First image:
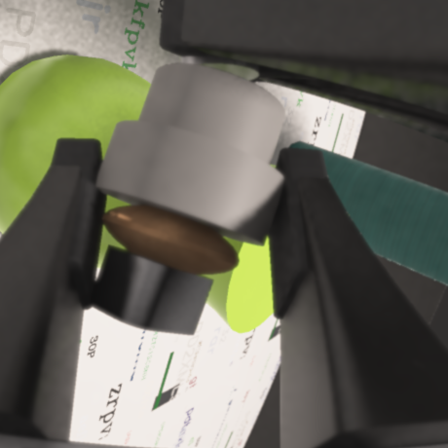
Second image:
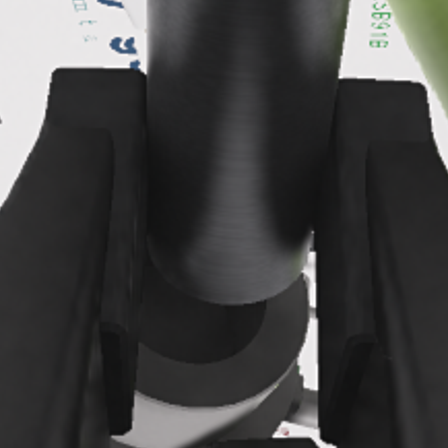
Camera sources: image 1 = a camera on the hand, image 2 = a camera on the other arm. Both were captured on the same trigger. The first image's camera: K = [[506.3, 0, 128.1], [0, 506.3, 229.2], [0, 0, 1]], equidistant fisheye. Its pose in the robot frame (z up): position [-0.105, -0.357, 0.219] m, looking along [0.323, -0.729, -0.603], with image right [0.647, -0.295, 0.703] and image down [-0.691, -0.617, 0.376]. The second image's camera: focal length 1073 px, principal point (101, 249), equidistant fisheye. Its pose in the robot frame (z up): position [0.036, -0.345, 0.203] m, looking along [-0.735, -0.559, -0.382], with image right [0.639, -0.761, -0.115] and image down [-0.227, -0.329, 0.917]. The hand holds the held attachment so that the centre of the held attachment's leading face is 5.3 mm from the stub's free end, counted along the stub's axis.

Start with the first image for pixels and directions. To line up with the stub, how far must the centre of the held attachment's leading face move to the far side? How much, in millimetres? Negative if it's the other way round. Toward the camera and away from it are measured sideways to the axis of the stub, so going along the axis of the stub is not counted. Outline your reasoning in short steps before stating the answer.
The first image: leading end at (220, 93), stub at (218, 73)
The second image: leading end at (189, 288), stub at (228, 239)
Let g be the gap along the axis, d the offset away from the first image's camera, and s the offset to the right in the first image
s ≈ 0.4 mm
In the first image it looks 4.1 mm out along the axis: 0.97 g + 0.23 d = 4.1
In the second image it looks -3.7 mm across the axis (right is positive): 0.84 d + 0.54 s = -3.7
Solving: g = 5.3 mm, d = -4.7 mm
Answer: 4.7
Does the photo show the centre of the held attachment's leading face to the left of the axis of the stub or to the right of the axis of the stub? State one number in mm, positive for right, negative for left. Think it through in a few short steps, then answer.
Leading end at (220, 93), stub at (218, 73)
Gap along the axis ≈ 5.3 mm
Pushed straight on, it lands at (220, 68)
Its miss has a component of 1.7 px right
Scale that way ≈ 4.82 px/mm
Offset = 1.7 / 4.82 = 0.4 mm
Answer: 0.4
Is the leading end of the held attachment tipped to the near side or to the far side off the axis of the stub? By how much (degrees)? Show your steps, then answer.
If it were straight, the held attachment would be seen about 79° from end-on
It's seen about 72° from end-on
Its rear end leans 79 - 72 = 7° to the near side, so its leading end points to the far side
Answer: 7 degrees to the far side
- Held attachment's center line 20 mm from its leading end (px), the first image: (189, 186)
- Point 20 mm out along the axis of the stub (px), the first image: (216, 167)
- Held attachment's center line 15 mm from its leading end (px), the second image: (155, 344)
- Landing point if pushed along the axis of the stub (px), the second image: (191, 256)
